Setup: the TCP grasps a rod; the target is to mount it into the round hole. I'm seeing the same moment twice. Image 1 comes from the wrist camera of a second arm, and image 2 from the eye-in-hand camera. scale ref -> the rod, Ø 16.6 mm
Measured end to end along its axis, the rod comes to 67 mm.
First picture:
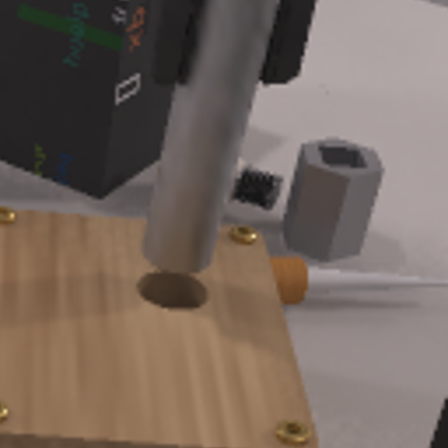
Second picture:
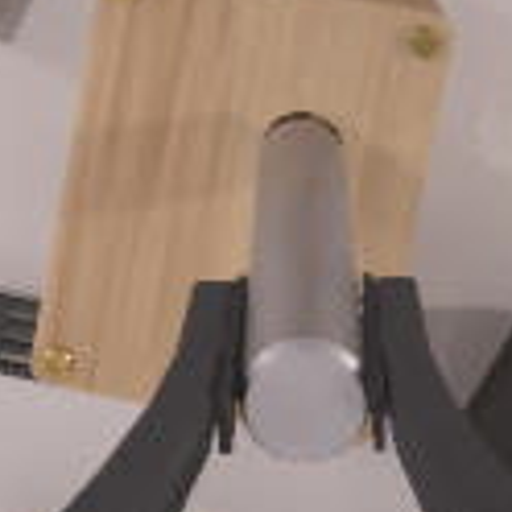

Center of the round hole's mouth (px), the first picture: (172, 290)
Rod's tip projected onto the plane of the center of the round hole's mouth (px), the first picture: (170, 285)
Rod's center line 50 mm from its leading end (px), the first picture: (224, 53)

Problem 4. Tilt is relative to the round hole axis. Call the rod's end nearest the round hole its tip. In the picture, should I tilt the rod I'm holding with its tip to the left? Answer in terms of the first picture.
No
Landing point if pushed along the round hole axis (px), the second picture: (301, 143)

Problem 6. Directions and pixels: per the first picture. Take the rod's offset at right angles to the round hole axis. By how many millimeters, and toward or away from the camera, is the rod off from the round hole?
2 mm away from the camera.

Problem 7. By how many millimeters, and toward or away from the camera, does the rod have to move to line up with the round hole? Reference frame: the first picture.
2 mm toward the camera.
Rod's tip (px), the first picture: (175, 256)
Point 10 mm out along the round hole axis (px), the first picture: (179, 253)
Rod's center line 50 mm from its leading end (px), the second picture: (303, 319)
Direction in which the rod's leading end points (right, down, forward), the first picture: [-0.11, 0.74, 0.66]
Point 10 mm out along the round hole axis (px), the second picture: (301, 173)

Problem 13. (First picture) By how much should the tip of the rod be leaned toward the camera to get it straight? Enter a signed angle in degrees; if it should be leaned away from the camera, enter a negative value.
2.3°

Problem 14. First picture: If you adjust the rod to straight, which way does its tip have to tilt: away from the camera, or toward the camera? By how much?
Toward the camera, 2.3 degrees
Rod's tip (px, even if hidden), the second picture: (300, 158)
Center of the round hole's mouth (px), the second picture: (302, 152)

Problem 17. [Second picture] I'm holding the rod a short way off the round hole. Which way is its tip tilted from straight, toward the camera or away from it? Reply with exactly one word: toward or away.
toward
